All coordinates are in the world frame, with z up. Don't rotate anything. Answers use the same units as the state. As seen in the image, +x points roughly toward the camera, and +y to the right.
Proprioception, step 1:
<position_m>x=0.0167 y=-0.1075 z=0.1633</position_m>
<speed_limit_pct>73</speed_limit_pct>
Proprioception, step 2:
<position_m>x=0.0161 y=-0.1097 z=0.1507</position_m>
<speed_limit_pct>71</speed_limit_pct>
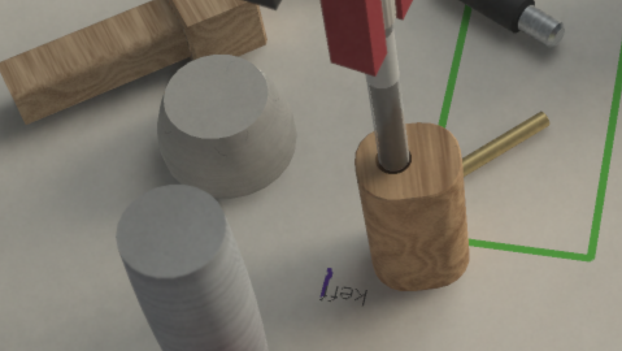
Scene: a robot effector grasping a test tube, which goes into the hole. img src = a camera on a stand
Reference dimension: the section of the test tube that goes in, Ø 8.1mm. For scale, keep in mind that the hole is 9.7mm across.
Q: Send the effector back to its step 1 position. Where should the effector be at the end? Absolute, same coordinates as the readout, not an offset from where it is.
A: x=0.0167 y=-0.1075 z=0.1633

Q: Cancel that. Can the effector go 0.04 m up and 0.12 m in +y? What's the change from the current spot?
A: x=0.0000 y=0.1200 z=0.0400
